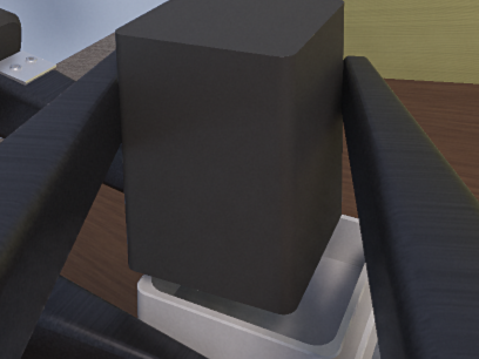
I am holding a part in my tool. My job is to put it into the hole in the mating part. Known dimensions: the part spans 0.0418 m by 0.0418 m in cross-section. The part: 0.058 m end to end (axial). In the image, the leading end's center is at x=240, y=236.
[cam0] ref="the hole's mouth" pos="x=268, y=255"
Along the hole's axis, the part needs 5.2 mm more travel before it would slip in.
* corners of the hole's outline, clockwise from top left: x=225, y=186, x=378, y=228, x=329, y=351, x=143, y=285
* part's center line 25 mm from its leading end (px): x=238, y=144
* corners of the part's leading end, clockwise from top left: x=203, y=177, x=344, y=209, x=292, y=318, x=123, y=268
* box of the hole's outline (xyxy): [143, 186, 378, 351]
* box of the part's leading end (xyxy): [123, 177, 344, 318]
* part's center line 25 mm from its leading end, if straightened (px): x=242, y=145
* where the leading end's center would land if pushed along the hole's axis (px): x=240, y=255
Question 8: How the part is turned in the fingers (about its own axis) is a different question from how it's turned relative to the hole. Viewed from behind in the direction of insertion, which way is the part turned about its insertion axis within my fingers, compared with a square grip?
Clockwise
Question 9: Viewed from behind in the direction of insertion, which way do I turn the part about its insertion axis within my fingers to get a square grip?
Anticlockwise
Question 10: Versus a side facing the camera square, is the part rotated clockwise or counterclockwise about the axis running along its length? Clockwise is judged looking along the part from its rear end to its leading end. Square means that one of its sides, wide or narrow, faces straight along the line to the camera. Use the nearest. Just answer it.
clockwise
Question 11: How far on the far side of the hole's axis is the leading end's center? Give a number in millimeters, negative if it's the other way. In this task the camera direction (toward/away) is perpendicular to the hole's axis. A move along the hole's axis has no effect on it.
-0.5
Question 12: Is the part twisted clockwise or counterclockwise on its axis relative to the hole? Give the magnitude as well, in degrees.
0.6° counterclockwise
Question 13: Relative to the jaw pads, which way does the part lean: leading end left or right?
right
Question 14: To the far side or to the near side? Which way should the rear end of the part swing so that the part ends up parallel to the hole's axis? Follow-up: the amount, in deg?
0.8° to the near side
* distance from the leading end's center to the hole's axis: 7.2 mm
